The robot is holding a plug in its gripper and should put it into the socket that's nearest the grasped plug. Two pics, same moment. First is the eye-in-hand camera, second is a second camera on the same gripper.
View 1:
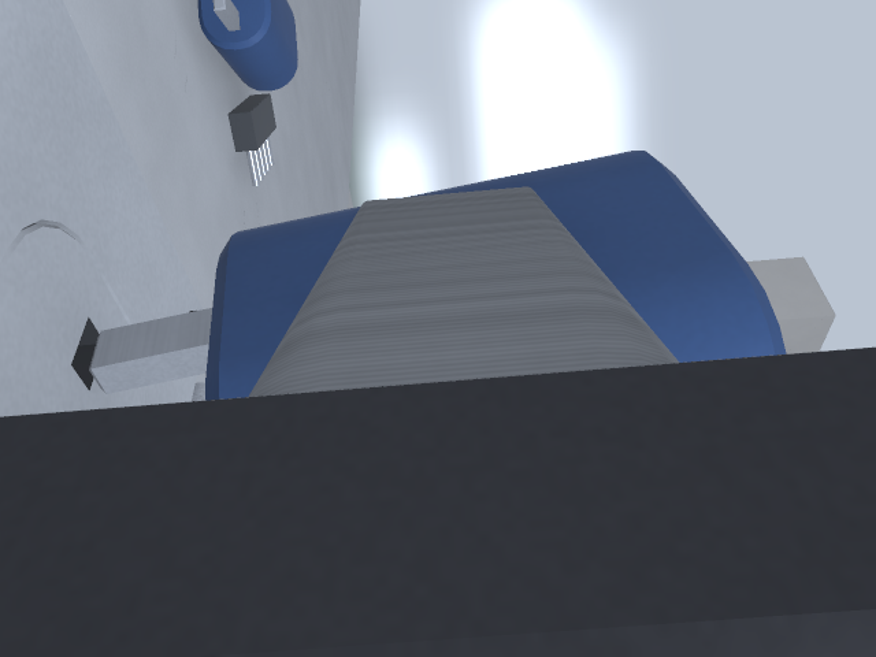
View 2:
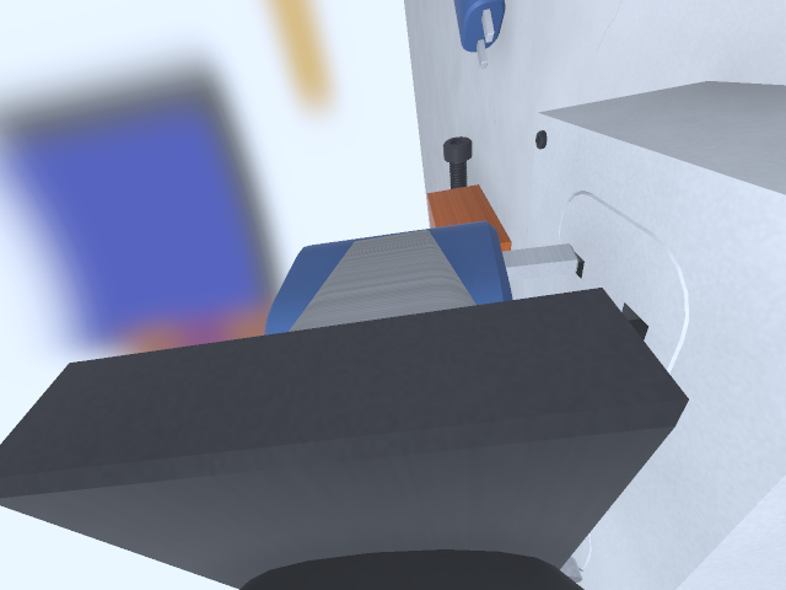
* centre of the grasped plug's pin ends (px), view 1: (80, 437)
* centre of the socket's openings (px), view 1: (60, 437)
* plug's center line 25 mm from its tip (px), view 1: (324, 384)
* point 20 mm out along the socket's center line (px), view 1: (256, 422)
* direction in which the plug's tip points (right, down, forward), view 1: [-0.98, 0.21, -0.04]
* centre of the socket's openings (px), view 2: (600, 289)
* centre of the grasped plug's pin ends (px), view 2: (590, 290)
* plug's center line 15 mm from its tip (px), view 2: (513, 297)
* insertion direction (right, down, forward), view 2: [0.99, -0.15, -0.08]
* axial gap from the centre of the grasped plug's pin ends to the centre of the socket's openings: 2.0 mm
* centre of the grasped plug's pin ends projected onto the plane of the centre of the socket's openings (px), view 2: (600, 288)
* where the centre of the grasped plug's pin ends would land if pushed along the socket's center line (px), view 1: (60, 438)
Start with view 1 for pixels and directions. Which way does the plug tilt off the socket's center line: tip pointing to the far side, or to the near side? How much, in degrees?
2.8° to the near side
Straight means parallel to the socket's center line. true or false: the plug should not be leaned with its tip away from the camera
false
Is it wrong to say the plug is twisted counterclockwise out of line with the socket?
Yes
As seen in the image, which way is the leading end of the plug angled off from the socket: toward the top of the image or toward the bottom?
bottom
